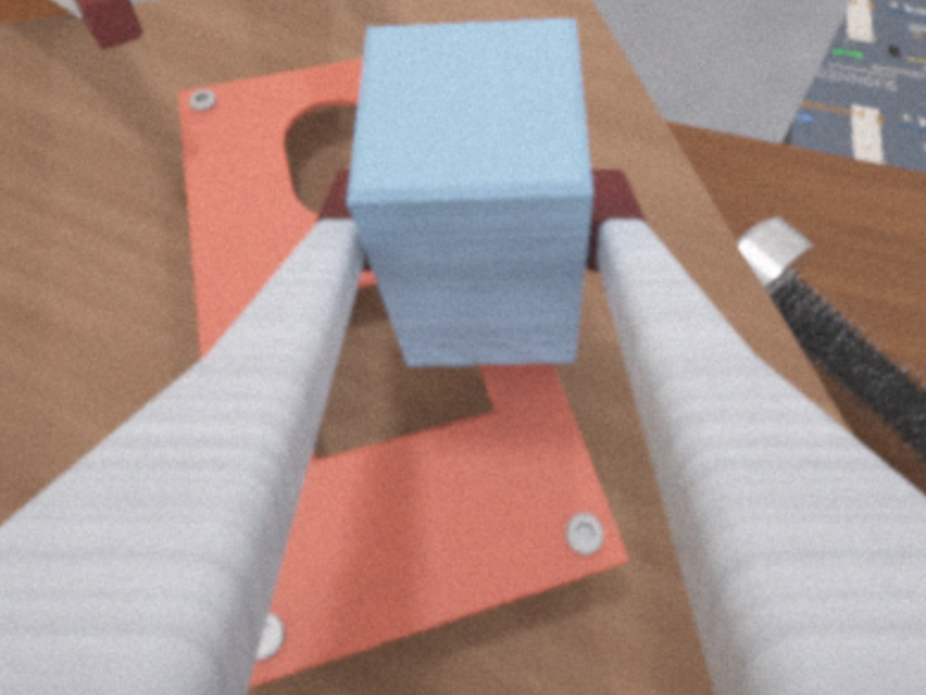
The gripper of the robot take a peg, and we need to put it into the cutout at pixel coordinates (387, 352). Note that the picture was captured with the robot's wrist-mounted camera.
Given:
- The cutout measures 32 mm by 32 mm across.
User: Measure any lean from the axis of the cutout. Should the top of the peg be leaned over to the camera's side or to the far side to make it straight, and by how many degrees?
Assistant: To the far side, 4 degrees.
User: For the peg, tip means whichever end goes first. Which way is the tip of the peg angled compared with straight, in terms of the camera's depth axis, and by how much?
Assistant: Away from the camera, 4°
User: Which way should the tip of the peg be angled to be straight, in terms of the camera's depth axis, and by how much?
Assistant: Toward the camera, 4°
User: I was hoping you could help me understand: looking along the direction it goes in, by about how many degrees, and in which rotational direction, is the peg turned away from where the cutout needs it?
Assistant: 17° clockwise
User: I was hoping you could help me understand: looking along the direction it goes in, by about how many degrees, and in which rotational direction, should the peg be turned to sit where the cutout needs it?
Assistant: 17° counterclockwise
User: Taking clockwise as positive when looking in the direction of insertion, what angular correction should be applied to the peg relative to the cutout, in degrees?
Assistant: -17°
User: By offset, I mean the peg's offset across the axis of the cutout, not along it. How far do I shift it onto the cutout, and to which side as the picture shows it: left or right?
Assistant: 19.9 mm to the left
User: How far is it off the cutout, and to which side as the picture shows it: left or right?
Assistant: 19.9 mm to the right
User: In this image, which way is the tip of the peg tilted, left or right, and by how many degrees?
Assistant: Right, 5 degrees
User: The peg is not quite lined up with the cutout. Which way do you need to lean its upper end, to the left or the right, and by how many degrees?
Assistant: To the right, 5°
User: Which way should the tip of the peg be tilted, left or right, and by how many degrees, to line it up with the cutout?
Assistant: Left, 5 degrees
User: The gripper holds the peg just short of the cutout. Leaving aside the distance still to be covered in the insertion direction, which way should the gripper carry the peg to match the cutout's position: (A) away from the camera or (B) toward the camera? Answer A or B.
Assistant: B
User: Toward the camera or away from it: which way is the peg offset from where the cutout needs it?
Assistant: Away
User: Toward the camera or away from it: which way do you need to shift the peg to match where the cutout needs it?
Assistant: Toward
